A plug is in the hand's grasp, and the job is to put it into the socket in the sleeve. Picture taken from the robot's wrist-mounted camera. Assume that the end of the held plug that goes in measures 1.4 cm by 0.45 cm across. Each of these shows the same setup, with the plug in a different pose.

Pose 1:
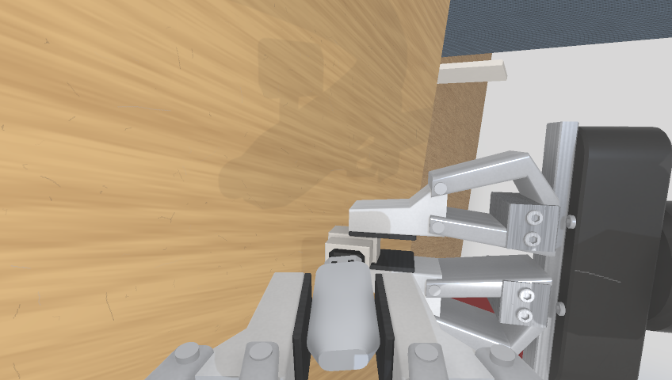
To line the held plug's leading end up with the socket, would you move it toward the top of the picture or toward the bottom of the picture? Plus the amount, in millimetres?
0 mm
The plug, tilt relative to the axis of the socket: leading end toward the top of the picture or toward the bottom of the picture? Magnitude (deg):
Up, 9.4°
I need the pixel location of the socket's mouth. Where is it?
(346, 255)
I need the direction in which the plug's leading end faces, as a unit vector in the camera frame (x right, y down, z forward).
[0.02, -0.31, 0.95]

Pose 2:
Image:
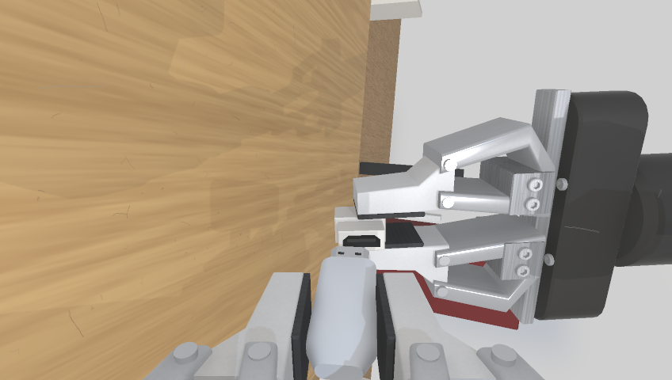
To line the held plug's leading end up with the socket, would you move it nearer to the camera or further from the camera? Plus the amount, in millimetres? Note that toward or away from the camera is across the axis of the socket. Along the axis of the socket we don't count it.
Nearer, 1 mm
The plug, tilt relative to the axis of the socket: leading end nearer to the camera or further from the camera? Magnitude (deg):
Nearer, 10.1°
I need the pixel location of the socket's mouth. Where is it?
(361, 241)
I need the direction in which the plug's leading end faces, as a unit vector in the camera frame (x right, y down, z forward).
[0.10, -0.47, 0.87]

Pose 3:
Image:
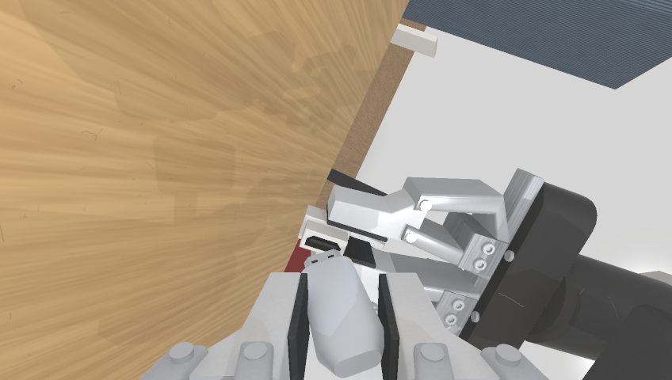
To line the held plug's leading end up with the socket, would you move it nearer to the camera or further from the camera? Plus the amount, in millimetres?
0 mm
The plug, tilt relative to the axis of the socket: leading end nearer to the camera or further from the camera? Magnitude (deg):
Nearer, 3.7°
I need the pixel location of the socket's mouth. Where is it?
(323, 244)
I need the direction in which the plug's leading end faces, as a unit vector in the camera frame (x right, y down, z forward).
[-0.22, -0.37, 0.90]

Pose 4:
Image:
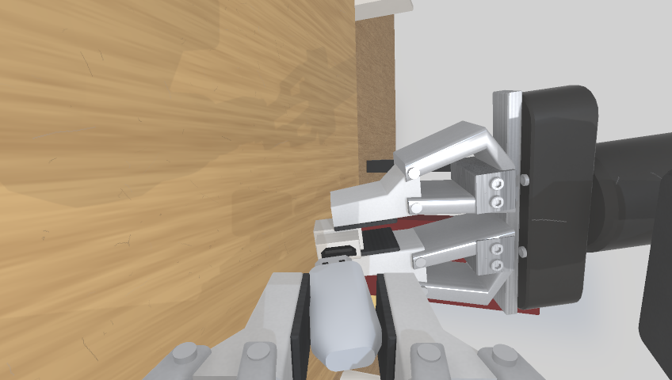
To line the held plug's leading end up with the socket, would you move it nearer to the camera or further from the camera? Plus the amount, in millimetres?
Further, 2 mm
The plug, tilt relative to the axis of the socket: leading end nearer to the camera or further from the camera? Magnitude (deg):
Further, 0.7°
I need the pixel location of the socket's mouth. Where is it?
(338, 251)
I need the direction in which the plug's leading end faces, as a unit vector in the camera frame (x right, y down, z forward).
[-0.09, -0.30, 0.95]

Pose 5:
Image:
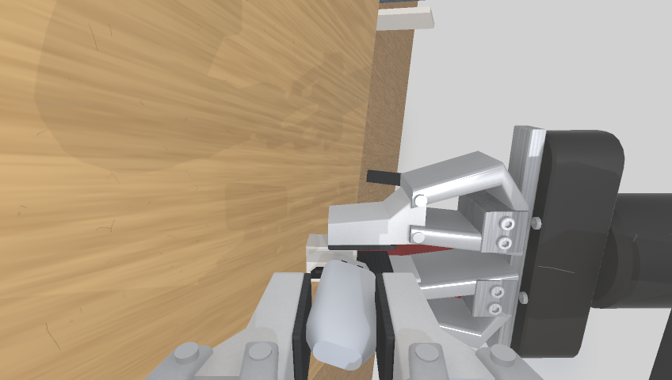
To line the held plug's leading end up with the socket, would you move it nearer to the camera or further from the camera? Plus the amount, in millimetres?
Further, 5 mm
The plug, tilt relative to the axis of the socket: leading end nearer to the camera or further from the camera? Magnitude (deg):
Further, 1.6°
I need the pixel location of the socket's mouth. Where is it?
(329, 273)
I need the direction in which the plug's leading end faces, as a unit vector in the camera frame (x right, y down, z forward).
[0.11, -0.26, 0.96]

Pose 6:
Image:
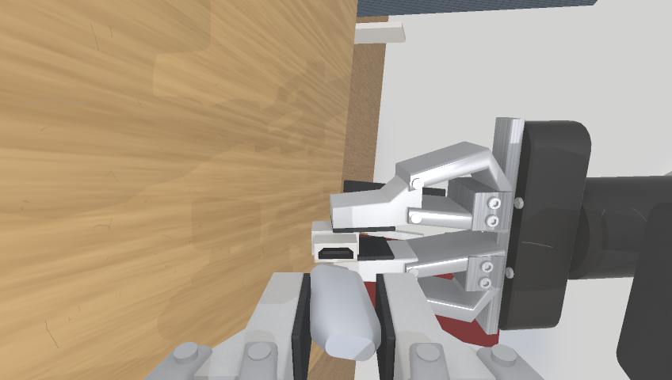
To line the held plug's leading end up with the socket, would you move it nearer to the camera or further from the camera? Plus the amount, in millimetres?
Nearer, 1 mm
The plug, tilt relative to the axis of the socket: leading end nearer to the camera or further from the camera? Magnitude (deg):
Further, 5.4°
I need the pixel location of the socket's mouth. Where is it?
(335, 253)
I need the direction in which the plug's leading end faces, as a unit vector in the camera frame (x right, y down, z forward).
[-0.09, -0.16, 0.98]

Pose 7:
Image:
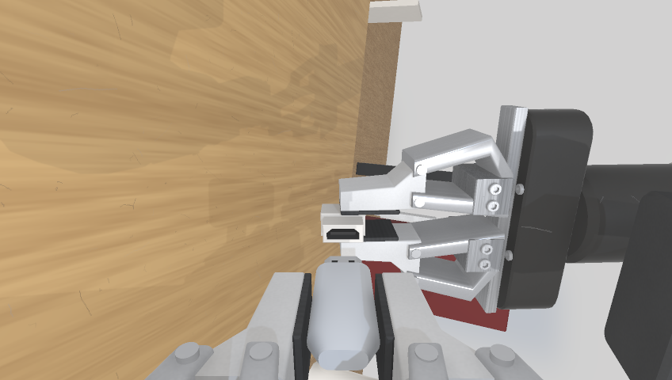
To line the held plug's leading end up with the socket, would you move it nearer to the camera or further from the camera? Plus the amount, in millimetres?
0 mm
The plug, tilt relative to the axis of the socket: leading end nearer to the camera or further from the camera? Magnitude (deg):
0.0°
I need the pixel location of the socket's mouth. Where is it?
(343, 234)
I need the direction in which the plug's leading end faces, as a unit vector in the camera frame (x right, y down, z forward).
[0.02, -0.31, 0.95]

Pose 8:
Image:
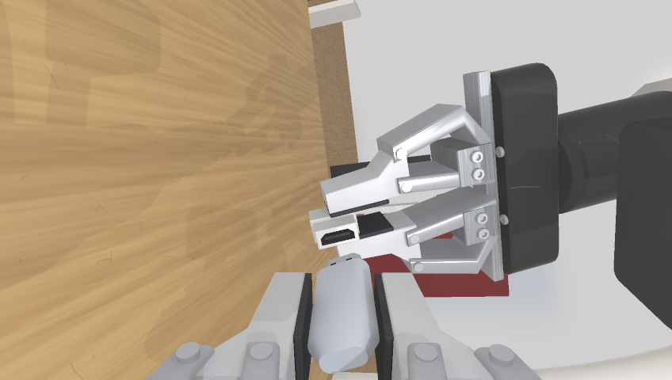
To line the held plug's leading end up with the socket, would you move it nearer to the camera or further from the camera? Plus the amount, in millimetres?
Nearer, 2 mm
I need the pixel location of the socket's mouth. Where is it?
(337, 236)
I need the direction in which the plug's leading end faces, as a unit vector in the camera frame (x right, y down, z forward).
[0.02, -0.31, 0.95]
